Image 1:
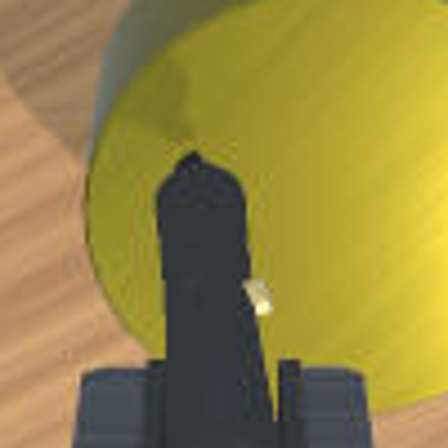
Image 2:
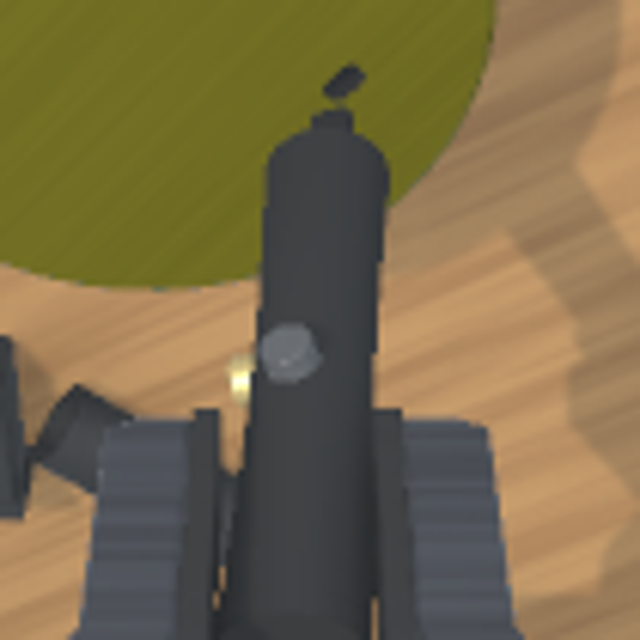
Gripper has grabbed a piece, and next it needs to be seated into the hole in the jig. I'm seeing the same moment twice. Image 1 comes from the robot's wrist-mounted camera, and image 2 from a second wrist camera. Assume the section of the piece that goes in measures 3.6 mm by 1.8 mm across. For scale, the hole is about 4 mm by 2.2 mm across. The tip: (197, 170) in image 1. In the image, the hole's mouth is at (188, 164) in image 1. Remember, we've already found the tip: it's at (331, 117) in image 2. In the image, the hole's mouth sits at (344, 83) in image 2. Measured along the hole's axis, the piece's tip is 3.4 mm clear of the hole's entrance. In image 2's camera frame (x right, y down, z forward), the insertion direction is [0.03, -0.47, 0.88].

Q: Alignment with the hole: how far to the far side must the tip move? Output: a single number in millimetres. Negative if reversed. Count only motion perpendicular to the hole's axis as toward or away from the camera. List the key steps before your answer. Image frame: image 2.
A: Image 2: tip at (331, 117), hole at (344, 83)
Image 1: tip at (197, 170), hole at (188, 164)
Let g be the gap along the axis, d the offset away from image 2's camera, and s the offset to the right in image 2
s ≈ -1.0 mm
In image 2 it looks 2.8 mm out along the axis: 0.54 g + 0.84 d = 2.8
In image 1 it looks 0.6 mm out along the axis: 0.49 g - 0.87 d - 0.01 s = 0.6
Solving: g = 3.3 mm, d = 1.2 mm
Answer: -1.2
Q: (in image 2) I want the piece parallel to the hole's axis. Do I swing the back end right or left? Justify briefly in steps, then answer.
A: Tip at (331, 117)
50 mm back along its center line: (295, 622)
If it were straight, that would be at (321, 597)
The difference has a component of 25.1 px left
At about 17.05 px/mm, that's 25.1 / 17.05 = 1.5 mm
Its back end leans asin(1.5 / 50) = 2° that way, so its tip points right
Answer: right
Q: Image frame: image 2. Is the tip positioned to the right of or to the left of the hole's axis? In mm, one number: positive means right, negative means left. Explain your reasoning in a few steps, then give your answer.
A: Tip at (331, 117), hole at (344, 83)
Gap along the axis ≈ 3.4 mm
Pushed straight in, it lands at (332, 95)
Its miss has a component of 11.6 px left
Scale that way ≈ 12.12 px/mm
Offset = 11.6 / 12.12 = 1.0 mm
Answer: -1.0
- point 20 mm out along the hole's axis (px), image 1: (189, 262)
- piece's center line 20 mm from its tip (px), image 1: (205, 263)
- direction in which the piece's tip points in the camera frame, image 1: [-0.06, -0.36, 0.93]
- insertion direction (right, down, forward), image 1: [-0.03, -0.40, 0.92]
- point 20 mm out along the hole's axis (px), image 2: (342, 231)
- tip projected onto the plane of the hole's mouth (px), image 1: (197, 155)
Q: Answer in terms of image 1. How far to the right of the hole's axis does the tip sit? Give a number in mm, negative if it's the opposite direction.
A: +1.0
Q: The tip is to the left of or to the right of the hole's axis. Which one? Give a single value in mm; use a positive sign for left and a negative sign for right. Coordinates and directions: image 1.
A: -1.0
